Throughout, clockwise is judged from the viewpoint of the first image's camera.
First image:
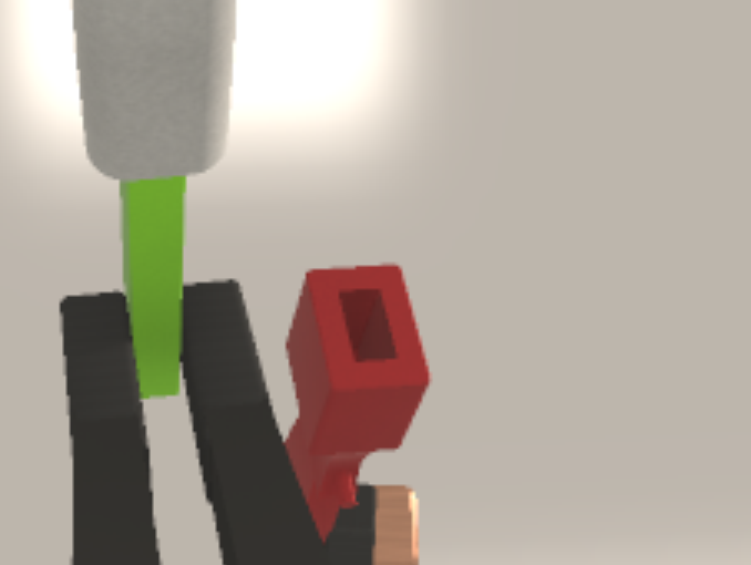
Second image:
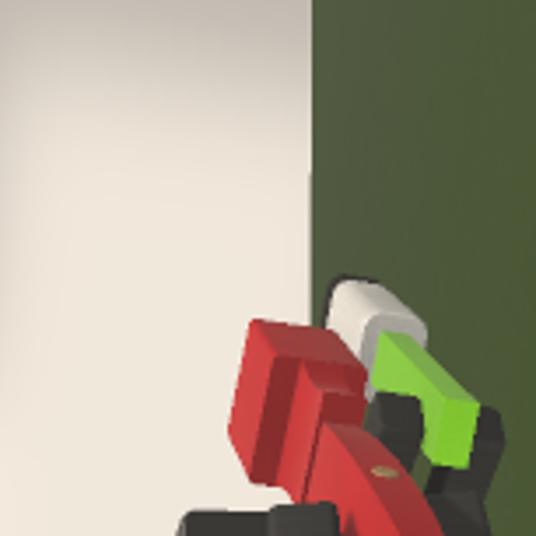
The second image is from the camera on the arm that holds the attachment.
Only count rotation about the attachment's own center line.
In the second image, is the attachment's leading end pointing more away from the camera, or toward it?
Away
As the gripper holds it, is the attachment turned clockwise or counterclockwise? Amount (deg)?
Counterclockwise, 15.1 degrees
